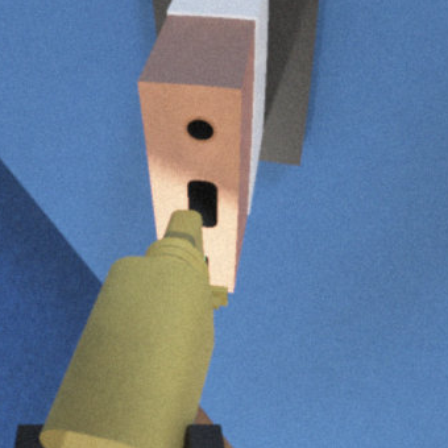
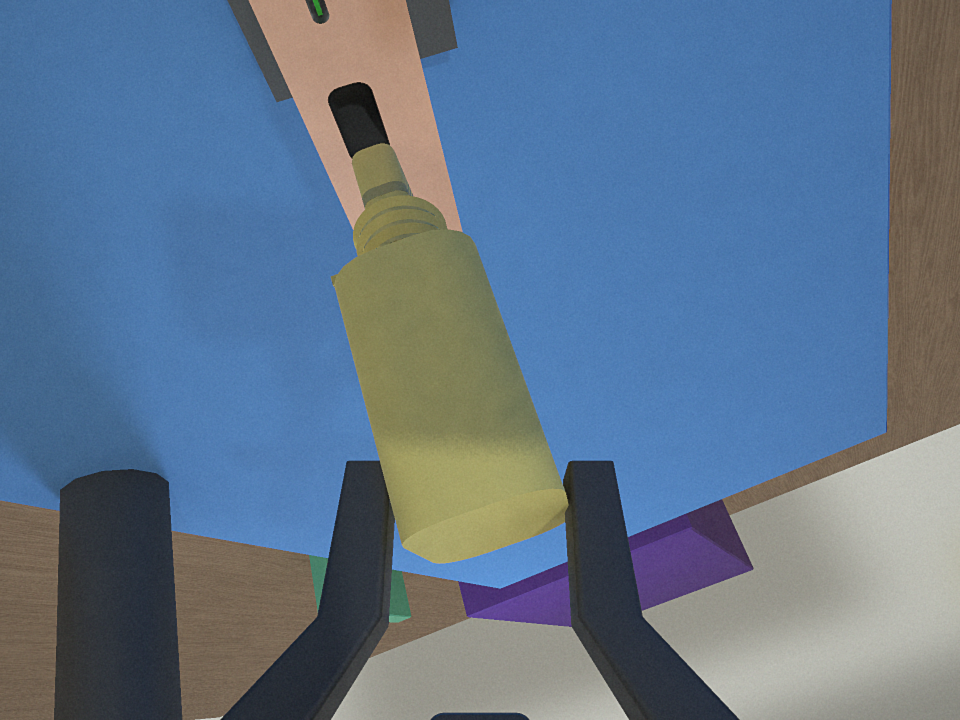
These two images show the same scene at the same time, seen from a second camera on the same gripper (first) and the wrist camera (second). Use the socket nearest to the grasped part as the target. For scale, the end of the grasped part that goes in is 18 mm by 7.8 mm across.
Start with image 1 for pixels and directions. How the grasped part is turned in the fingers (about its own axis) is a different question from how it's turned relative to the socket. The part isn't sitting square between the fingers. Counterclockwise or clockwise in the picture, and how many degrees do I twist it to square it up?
Clockwise, 9°
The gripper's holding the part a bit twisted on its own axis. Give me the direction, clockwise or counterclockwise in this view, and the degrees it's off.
Counterclockwise, 9°
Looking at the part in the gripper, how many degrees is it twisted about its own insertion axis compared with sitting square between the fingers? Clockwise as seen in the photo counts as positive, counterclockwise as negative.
-9°
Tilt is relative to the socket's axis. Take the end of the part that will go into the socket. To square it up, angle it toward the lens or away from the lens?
Toward the lens
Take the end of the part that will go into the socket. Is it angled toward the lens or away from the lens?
Away from the lens
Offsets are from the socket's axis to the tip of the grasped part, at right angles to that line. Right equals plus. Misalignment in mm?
-2 mm
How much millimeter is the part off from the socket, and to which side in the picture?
2 mm to the left
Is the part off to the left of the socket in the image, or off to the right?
It's off to the left.
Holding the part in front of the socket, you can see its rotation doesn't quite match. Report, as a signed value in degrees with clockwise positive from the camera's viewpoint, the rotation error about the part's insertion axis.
-3 degrees
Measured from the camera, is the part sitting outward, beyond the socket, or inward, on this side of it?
Inward
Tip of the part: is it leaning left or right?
Right.
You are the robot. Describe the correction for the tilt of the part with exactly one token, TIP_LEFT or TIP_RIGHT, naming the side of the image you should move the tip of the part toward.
TIP_LEFT
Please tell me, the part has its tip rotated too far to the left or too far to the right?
Too far to the right.
